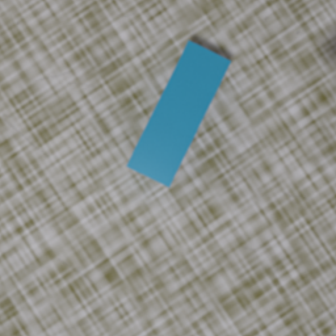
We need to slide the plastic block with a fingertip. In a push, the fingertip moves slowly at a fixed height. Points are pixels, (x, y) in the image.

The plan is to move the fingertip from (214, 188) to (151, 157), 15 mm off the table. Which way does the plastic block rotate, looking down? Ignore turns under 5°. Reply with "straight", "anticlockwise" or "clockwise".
clockwise
